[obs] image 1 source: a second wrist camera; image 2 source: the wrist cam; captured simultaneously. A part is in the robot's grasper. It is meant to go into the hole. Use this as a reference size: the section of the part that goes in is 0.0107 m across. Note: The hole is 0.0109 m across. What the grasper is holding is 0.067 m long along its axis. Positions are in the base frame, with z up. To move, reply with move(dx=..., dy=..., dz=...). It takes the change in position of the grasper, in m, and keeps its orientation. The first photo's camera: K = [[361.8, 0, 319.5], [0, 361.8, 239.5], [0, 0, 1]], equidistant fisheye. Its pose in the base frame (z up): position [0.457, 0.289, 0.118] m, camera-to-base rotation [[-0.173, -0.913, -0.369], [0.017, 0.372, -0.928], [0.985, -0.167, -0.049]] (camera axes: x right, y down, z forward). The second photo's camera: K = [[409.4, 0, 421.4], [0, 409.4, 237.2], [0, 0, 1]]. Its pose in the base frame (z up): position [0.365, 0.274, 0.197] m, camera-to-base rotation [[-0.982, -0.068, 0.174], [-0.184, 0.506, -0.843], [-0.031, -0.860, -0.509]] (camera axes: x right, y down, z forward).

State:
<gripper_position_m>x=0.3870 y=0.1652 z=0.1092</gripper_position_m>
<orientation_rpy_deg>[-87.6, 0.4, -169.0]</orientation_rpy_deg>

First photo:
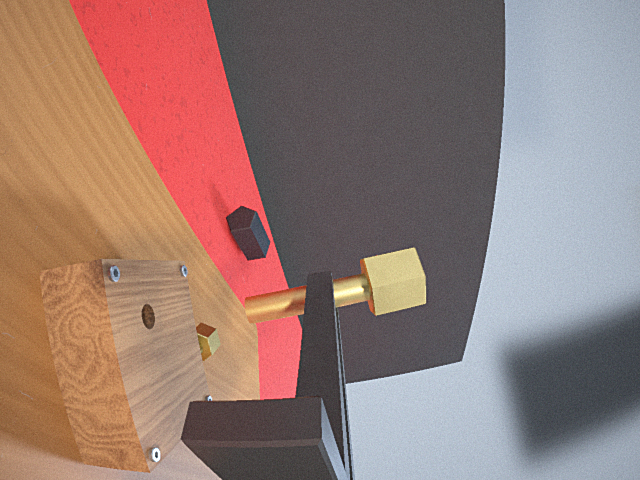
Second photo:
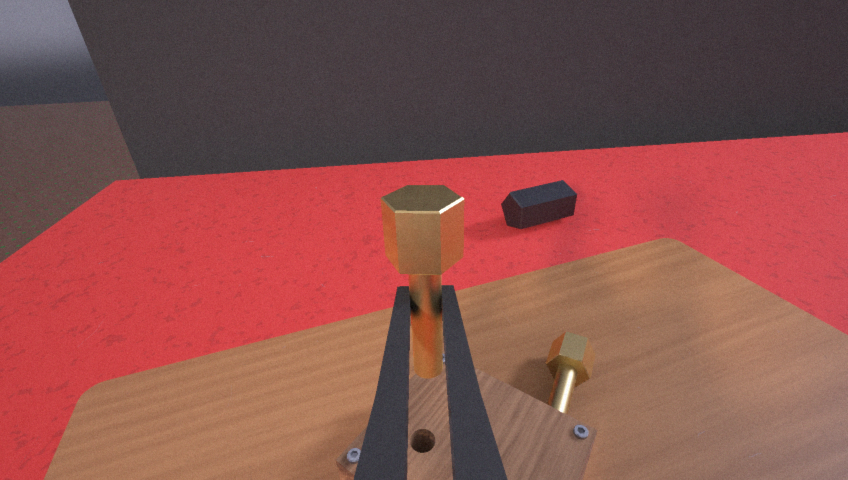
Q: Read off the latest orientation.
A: [-87.6, 0.4, -169.0]
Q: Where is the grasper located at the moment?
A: x=0.3870 y=0.1652 z=0.1092
